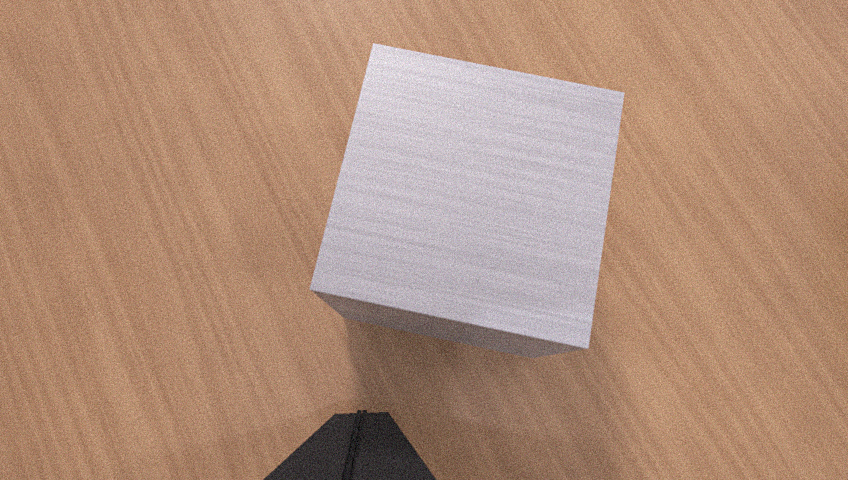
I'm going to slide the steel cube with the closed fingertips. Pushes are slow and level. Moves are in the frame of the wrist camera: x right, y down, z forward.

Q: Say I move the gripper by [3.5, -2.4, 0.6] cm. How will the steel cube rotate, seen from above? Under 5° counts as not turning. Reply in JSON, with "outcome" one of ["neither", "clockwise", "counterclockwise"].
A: {"outcome": "counterclockwise"}

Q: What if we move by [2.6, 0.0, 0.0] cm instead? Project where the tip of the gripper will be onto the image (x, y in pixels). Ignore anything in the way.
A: [504, 432]

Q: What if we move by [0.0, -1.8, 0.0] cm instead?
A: [363, 338]

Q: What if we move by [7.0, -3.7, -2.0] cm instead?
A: [814, 234]

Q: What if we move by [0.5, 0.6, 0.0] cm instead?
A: [388, 464]
